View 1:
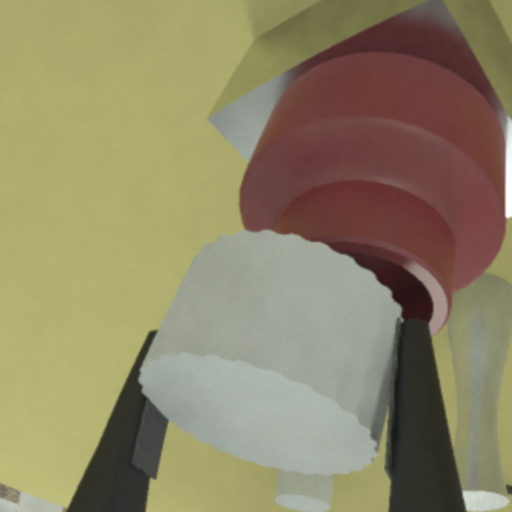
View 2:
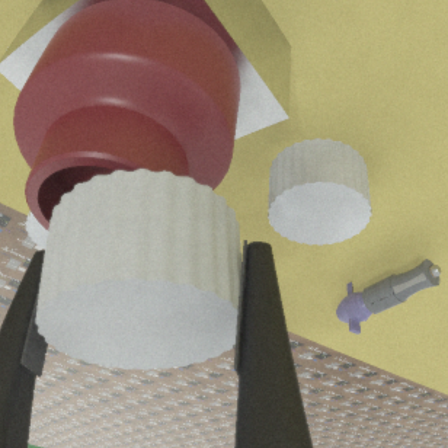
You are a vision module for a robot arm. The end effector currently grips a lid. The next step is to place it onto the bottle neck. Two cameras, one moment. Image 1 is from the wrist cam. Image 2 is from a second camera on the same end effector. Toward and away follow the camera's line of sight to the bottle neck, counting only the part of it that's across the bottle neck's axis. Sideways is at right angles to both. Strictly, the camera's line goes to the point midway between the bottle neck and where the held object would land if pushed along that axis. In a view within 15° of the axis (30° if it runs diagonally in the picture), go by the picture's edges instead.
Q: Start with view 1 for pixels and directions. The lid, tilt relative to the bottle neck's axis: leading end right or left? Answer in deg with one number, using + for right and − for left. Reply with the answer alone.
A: 6.5

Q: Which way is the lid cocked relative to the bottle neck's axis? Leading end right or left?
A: Right

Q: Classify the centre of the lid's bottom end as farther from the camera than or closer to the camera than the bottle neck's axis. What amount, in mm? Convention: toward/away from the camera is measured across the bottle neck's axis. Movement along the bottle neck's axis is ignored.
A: Closer, 0.2 mm

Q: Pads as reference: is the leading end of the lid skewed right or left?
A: Right
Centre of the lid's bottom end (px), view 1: [294, 310]
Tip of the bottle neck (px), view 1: [354, 304]
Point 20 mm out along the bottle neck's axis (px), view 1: [341, 390]
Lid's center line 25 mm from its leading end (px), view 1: [255, 421]
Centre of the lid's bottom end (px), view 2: [144, 234]
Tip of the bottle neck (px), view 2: [100, 211]
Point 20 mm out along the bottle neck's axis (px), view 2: [83, 283]
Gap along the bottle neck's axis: 4.5 mm
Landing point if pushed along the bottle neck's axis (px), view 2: [147, 219]
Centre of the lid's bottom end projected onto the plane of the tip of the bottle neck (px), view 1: [299, 292]
